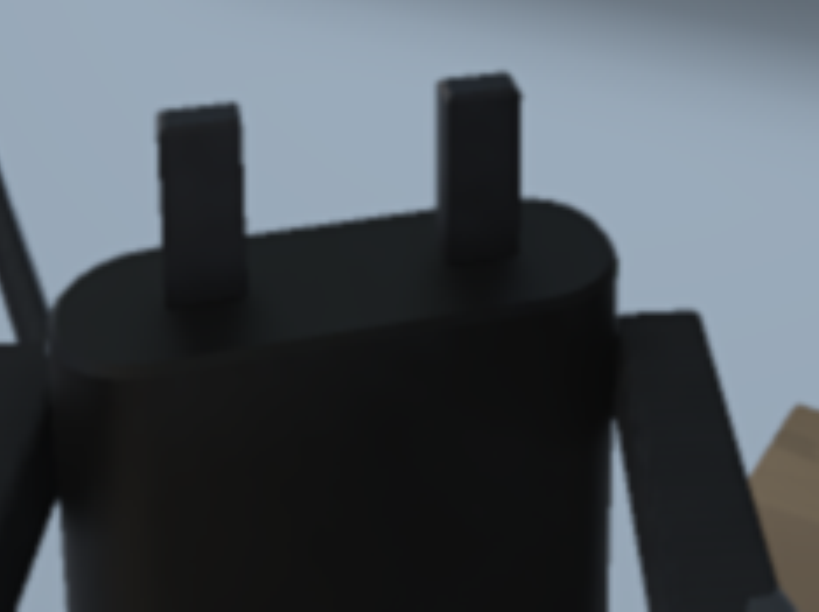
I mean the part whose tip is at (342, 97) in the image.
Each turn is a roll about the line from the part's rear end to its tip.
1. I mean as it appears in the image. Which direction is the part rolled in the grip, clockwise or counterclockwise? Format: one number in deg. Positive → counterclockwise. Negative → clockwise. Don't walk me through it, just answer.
+11.8
